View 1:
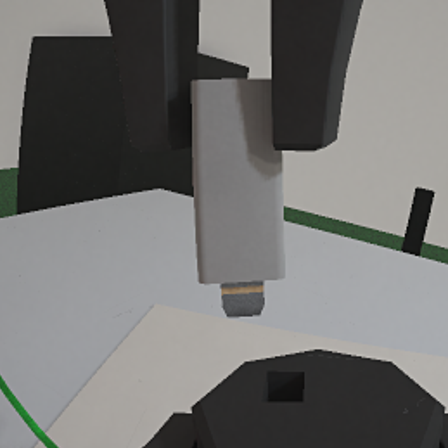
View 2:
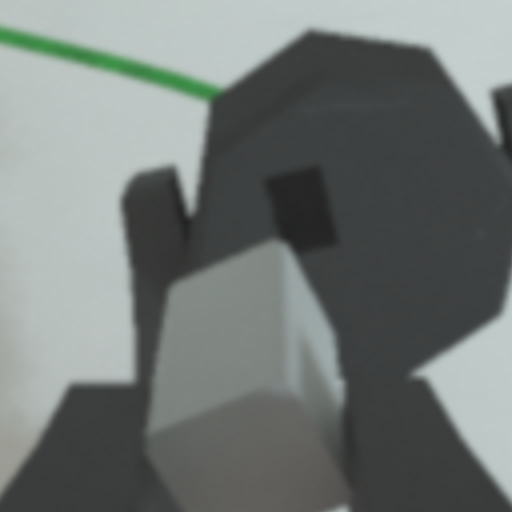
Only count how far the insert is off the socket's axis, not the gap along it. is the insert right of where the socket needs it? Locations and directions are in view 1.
no

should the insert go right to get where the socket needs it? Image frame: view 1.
yes

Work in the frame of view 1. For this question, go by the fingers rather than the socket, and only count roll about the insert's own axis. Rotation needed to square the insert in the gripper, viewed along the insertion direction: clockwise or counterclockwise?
Clockwise

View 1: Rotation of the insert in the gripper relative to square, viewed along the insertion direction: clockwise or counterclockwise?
Counterclockwise

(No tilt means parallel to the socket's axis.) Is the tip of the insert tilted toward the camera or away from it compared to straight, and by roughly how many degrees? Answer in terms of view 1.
Toward the camera, 2°

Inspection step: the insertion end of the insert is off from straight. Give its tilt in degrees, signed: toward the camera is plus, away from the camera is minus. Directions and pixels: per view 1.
2°

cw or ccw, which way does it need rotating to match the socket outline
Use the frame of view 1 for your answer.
cw

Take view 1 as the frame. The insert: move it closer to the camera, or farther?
Farther

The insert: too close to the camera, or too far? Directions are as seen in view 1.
Too close
